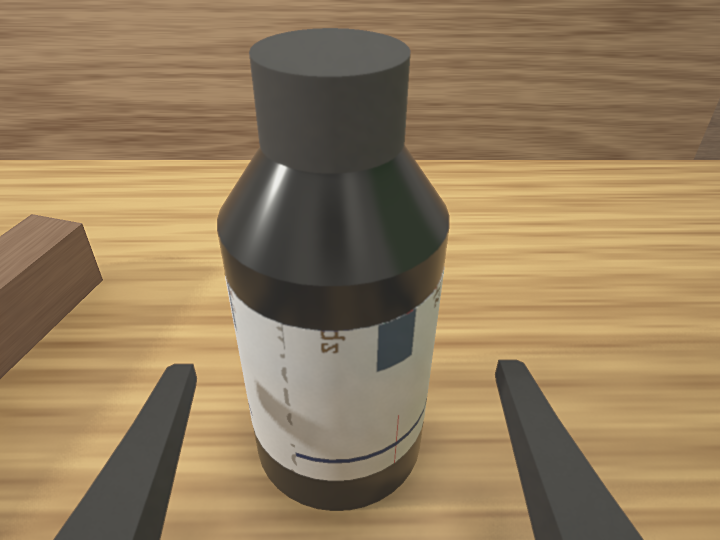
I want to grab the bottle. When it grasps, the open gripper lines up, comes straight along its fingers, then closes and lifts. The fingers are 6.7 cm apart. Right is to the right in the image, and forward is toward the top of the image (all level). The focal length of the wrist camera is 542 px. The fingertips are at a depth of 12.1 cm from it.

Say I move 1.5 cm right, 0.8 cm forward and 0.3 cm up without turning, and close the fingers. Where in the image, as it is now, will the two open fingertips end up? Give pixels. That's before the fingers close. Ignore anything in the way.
[268, 334] and [557, 331]

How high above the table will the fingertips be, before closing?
5.1 cm

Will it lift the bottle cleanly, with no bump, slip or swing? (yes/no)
no

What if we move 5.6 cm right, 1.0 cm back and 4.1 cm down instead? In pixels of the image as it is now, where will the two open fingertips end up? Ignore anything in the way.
[436, 509] and [696, 504]

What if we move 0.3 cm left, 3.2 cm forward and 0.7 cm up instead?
[207, 260] and [464, 258]

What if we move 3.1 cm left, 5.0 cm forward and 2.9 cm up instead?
[102, 148] and [360, 147]
